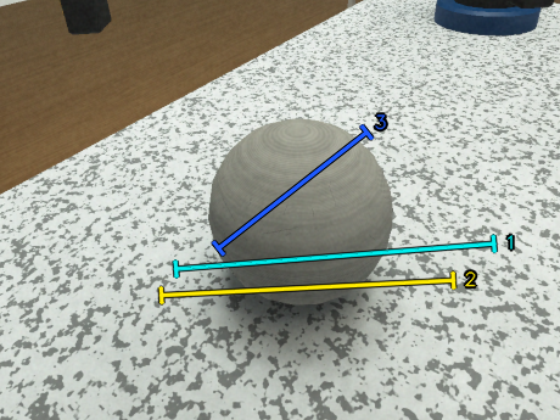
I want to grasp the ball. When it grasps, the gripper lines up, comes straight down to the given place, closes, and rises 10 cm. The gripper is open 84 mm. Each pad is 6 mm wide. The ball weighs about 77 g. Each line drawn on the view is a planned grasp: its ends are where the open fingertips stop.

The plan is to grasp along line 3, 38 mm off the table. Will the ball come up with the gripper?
Yes.
